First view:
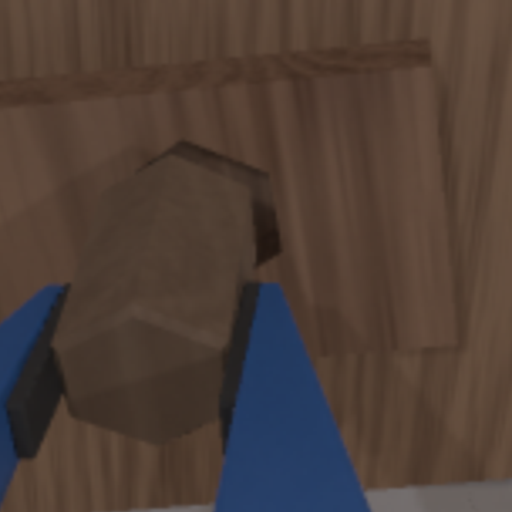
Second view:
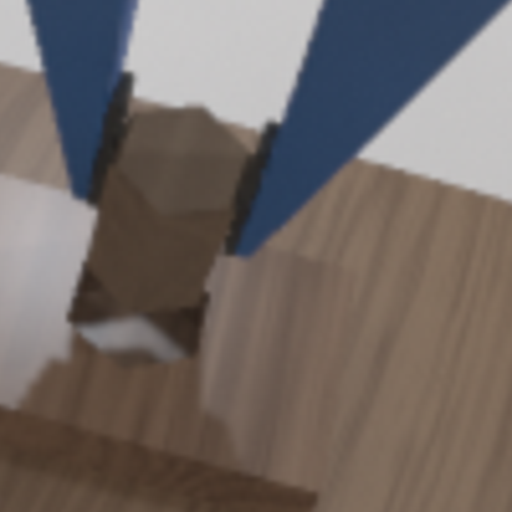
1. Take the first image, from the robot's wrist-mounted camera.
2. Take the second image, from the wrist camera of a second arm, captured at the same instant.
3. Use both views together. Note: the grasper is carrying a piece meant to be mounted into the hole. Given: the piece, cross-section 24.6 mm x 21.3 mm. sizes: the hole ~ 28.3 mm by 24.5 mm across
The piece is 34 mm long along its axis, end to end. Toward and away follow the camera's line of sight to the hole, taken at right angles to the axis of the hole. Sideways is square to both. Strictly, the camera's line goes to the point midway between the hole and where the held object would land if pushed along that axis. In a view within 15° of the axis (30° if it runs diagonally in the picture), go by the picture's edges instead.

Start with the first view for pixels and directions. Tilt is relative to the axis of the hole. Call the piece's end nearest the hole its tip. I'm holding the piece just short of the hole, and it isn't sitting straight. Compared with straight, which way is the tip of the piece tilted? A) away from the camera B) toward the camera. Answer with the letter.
B
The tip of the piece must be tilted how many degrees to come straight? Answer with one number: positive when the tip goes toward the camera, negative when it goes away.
-7.4°
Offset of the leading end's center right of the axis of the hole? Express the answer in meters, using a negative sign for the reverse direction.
-0.002
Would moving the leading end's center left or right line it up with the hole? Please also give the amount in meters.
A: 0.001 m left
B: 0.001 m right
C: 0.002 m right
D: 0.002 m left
C
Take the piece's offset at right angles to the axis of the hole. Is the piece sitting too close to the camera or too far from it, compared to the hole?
Too close
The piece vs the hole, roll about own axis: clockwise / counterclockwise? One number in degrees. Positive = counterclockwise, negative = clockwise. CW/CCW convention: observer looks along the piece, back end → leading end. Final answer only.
-5.5
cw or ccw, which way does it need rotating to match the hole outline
ccw
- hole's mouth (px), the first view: (198, 220)
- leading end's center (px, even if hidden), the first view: (182, 218)
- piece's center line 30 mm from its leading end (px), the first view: (150, 361)
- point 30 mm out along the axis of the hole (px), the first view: (163, 328)
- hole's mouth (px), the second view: (139, 307)
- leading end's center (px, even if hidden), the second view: (150, 259)
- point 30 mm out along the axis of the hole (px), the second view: (170, 204)
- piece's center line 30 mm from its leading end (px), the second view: (178, 172)
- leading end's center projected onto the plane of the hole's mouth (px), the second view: (142, 286)
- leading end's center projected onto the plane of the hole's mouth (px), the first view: (190, 194)
